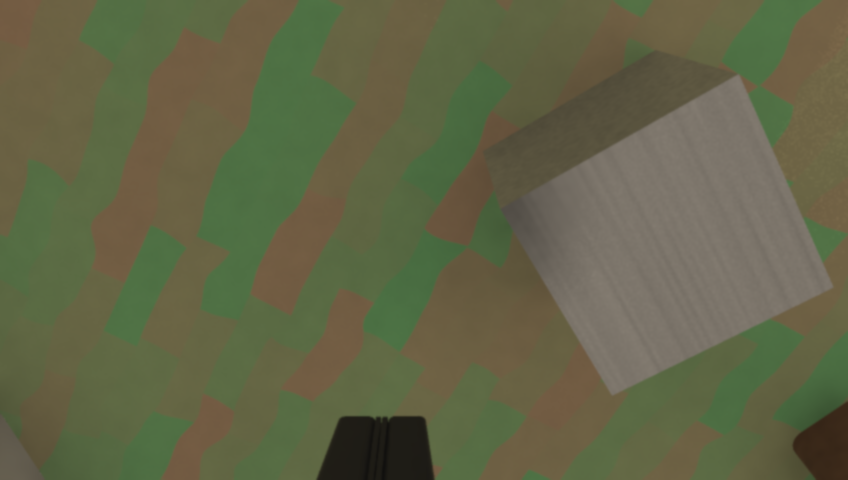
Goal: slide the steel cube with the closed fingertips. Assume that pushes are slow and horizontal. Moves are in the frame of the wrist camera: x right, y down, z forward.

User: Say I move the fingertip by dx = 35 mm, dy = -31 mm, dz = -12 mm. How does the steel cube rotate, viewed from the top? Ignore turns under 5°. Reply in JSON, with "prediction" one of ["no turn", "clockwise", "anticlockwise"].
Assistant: {"prediction": "no turn"}

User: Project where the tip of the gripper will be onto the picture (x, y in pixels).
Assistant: (590, 285)

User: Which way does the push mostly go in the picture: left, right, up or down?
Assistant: right

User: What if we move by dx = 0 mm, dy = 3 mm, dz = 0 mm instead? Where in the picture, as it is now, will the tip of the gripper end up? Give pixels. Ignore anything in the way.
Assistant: (381, 468)

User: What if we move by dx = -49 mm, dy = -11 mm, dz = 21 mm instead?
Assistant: (158, 370)

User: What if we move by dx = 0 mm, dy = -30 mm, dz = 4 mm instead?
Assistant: (384, 284)
